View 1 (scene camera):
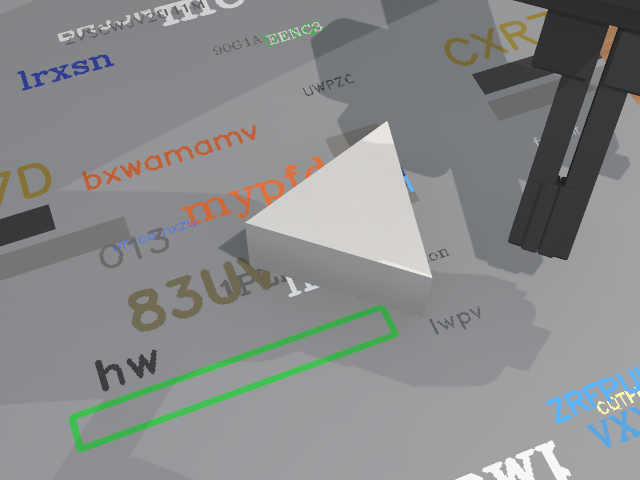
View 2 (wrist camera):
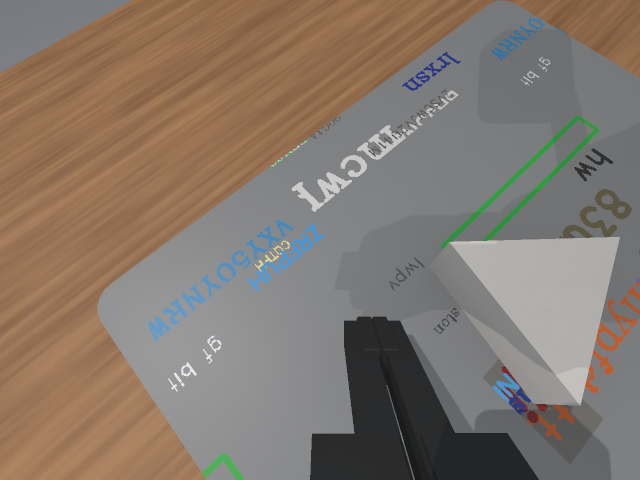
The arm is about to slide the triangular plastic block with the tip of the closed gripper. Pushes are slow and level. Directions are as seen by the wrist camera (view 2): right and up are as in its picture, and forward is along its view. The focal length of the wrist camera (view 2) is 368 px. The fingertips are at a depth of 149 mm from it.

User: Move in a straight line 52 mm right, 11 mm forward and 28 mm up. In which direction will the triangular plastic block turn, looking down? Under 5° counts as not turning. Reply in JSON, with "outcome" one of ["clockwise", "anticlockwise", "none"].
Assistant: {"outcome": "clockwise"}

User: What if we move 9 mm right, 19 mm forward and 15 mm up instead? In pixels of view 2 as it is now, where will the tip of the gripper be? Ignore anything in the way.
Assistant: (384, 287)

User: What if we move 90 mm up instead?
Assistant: (371, 109)

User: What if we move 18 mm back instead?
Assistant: (379, 343)

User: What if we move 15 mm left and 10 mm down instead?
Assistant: (333, 356)
